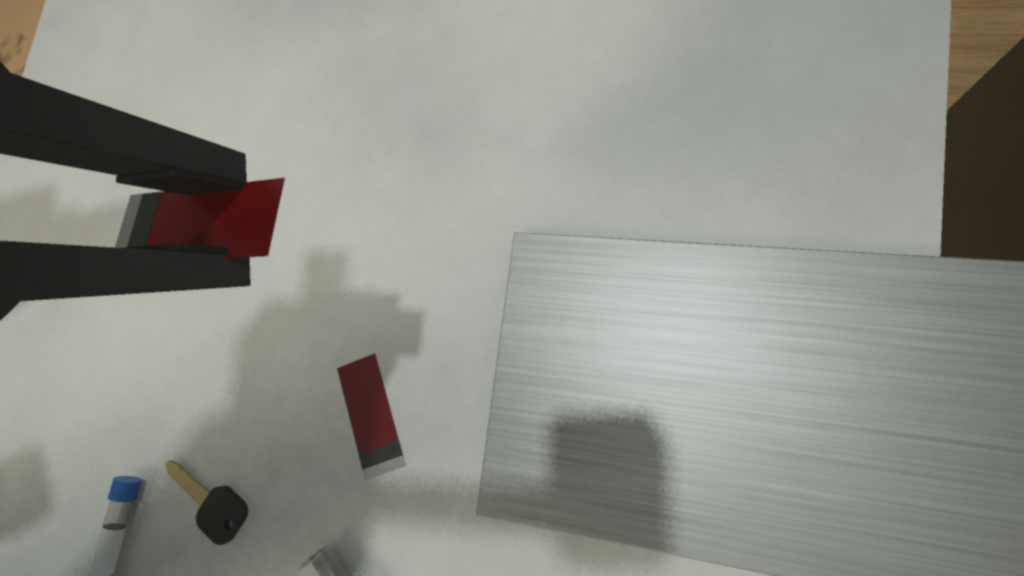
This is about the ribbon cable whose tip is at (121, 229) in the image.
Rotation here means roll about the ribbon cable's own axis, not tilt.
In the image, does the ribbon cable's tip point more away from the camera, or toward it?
Away

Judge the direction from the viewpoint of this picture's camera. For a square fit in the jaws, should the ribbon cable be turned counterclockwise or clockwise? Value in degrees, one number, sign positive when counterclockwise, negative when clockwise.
18

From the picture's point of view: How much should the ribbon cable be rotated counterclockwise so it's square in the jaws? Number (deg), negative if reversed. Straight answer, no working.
18
